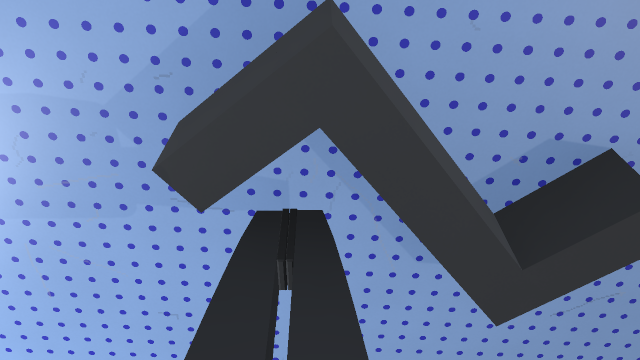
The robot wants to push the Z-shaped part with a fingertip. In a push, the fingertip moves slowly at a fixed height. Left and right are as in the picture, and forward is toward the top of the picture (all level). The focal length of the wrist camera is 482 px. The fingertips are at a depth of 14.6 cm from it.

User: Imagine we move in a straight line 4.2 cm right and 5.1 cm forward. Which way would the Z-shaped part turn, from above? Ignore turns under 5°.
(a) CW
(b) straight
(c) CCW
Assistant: a

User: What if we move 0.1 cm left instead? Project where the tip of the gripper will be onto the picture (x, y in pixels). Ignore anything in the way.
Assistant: (286, 222)
